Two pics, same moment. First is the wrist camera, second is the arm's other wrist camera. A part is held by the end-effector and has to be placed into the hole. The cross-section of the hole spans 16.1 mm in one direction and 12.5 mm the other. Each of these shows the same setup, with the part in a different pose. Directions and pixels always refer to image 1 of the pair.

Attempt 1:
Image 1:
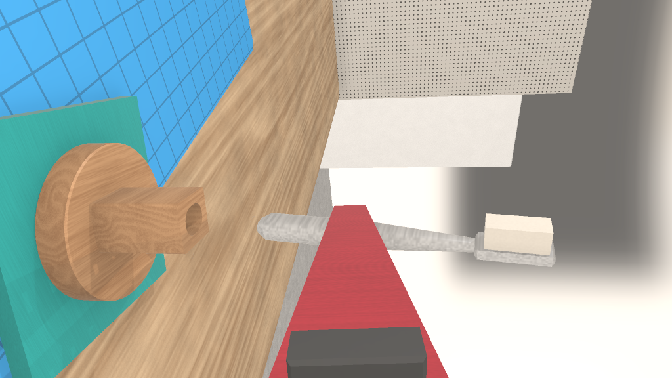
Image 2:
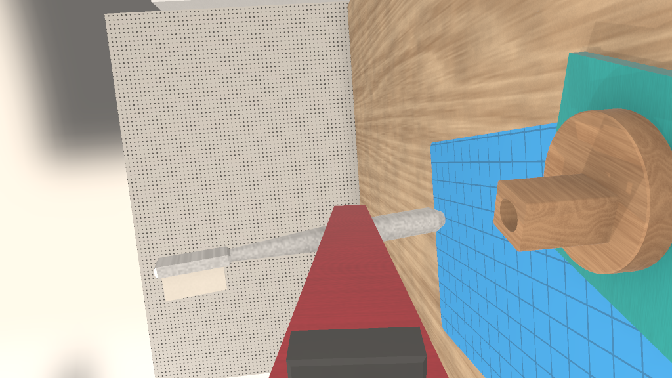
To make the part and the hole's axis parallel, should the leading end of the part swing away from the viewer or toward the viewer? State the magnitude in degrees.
Toward, 9°

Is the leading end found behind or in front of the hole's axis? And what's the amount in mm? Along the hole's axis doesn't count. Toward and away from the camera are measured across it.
0 mm

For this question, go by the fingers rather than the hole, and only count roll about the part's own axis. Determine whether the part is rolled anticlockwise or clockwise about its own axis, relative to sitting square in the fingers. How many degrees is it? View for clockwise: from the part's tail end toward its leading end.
Anticlockwise, 9°

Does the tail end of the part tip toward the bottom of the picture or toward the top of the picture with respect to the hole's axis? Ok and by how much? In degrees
Down, 4°

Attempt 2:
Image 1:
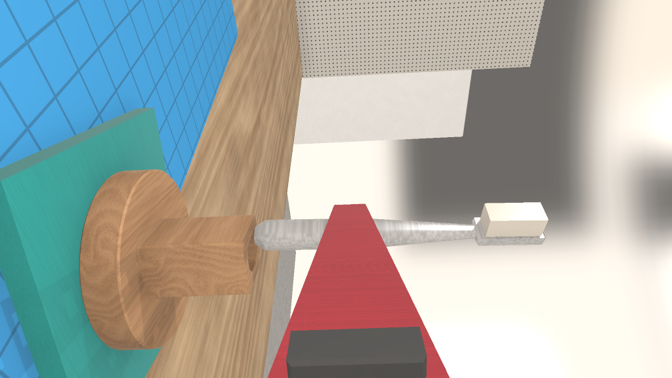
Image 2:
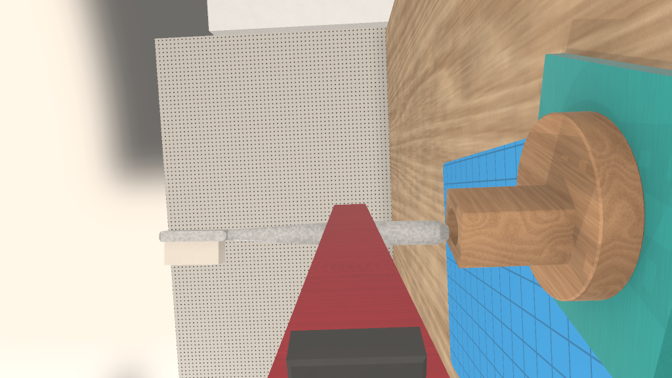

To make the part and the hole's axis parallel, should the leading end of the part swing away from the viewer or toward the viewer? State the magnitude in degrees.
Away, 1°

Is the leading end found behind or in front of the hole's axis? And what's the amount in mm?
Behind, 3 mm

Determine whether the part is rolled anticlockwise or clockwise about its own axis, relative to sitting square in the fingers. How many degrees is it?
Anticlockwise, 23°

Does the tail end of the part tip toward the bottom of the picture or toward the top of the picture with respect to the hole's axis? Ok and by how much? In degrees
Down, 1°

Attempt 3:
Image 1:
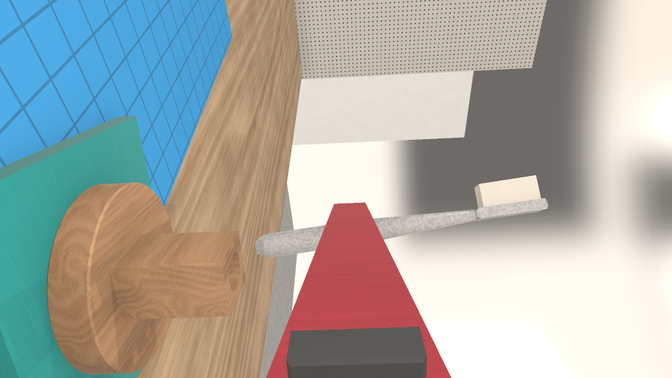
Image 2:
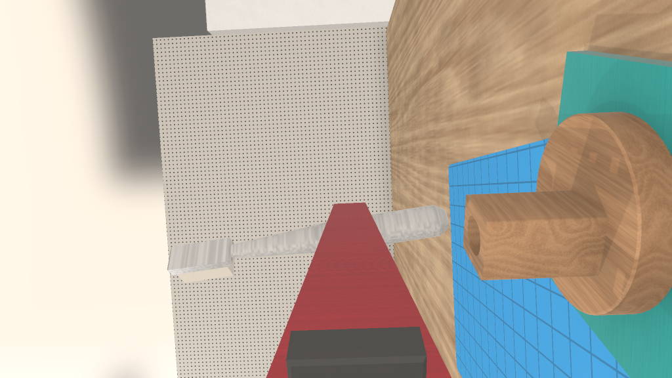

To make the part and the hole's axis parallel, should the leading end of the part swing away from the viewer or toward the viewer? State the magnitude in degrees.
Toward, 4°

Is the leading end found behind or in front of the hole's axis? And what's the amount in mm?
Behind, 14 mm

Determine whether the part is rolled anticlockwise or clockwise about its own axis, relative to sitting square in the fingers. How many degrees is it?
Clockwise, 30°

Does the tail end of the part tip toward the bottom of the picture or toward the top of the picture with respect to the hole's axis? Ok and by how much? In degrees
Up, 6°
